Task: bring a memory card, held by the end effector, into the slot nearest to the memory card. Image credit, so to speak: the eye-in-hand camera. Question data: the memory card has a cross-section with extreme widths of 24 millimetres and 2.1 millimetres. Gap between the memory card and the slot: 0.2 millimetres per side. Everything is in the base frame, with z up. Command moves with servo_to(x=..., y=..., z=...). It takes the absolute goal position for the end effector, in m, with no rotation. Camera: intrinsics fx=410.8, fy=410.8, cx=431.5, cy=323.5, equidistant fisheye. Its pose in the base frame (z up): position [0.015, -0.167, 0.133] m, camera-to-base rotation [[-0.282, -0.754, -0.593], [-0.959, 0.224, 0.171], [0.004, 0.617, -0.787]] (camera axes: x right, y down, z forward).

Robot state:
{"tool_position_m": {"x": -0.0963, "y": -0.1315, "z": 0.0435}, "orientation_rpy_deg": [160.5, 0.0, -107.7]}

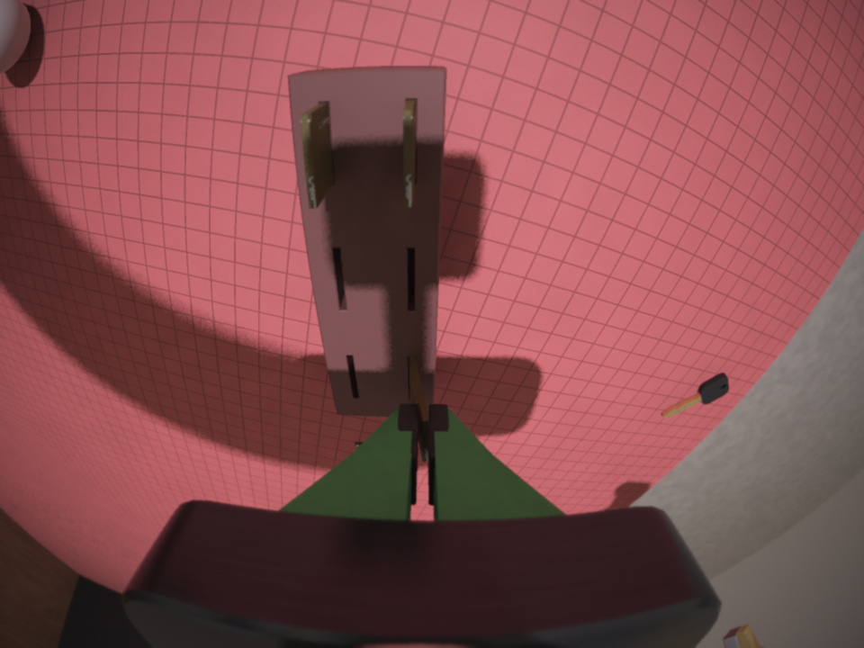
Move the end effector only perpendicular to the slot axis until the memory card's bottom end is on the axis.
servo_to(x=-0.0981, y=-0.1308, z=0.0435)
